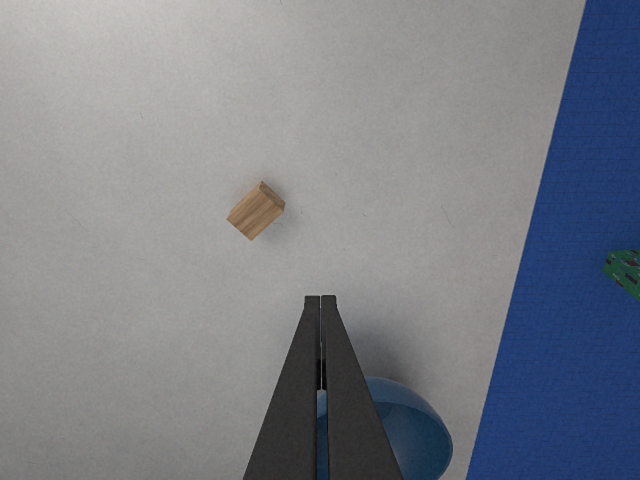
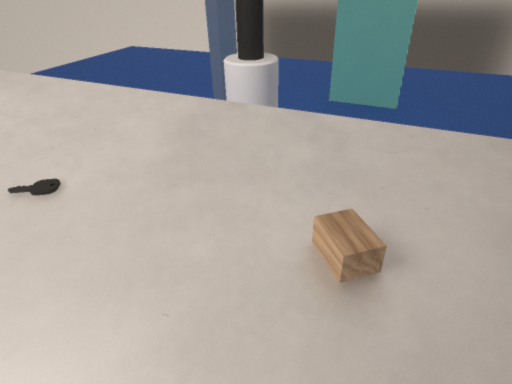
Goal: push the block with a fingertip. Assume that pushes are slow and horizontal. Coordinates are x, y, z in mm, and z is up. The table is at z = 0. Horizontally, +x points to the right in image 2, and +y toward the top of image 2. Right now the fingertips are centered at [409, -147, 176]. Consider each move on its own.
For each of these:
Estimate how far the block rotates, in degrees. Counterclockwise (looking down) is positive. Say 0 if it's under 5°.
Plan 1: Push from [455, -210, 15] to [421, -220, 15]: -35
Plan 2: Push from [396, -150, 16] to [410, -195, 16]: 0
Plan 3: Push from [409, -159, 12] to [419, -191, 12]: -26
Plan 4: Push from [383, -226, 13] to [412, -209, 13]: 34
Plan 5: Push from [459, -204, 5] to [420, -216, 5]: -39
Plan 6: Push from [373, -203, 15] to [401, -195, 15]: -27
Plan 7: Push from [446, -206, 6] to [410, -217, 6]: -60
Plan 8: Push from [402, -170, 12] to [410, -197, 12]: 0
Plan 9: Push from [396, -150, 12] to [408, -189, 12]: 0
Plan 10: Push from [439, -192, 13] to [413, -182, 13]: 31
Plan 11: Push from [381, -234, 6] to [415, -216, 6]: 44
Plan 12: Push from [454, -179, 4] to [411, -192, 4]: 44
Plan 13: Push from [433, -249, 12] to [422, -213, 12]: 16
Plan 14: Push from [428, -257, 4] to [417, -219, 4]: 0
